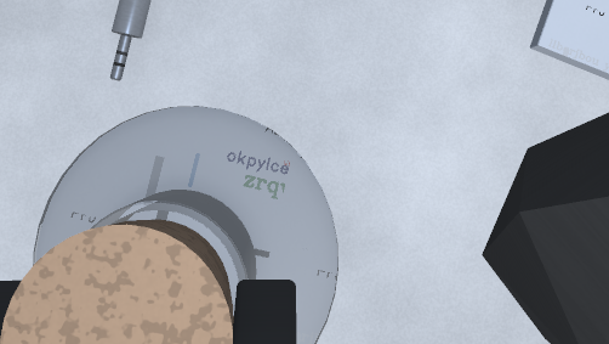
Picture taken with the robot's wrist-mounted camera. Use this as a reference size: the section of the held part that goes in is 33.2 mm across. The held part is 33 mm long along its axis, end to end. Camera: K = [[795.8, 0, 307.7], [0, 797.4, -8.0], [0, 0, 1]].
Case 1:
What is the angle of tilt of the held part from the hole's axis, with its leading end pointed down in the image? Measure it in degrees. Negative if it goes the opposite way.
0
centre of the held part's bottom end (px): x=152, y=300
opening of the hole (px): x=153, y=299
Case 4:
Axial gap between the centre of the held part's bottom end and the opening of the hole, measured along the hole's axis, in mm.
Hard to tell from nearly end-on: probably 0 to 14 mm. A look from the side would help.
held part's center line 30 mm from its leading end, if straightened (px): x=119, y=339
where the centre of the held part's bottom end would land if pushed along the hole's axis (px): x=154, y=298
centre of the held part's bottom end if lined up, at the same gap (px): x=152, y=301
